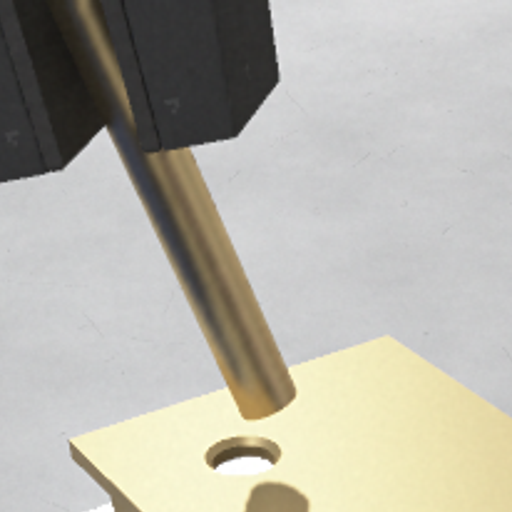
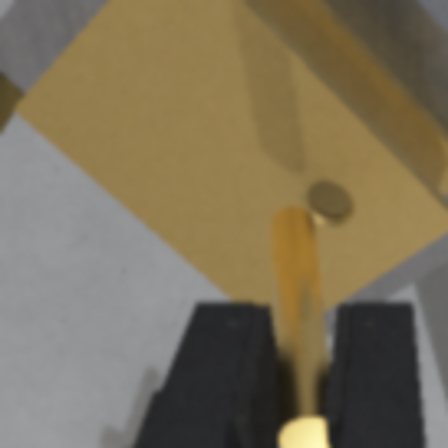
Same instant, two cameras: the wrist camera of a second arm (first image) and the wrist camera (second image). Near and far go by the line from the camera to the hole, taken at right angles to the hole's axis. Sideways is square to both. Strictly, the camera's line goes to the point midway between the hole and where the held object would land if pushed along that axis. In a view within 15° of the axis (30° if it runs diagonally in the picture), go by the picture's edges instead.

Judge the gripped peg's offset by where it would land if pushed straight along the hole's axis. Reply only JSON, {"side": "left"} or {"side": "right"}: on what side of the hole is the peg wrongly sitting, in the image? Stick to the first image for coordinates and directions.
{"side": "right"}
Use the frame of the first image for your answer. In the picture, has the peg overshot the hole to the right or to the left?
It has overshot to the right.
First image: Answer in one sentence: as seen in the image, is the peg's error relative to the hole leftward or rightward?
Its error is rightward.
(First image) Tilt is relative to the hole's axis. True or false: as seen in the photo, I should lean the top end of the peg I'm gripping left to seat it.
False
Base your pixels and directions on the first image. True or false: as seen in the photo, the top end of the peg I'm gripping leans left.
True
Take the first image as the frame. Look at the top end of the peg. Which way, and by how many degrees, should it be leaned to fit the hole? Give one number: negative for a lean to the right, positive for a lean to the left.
-20°
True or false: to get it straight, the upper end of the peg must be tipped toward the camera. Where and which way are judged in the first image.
True
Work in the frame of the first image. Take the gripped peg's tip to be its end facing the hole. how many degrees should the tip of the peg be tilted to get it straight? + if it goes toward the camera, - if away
-4°
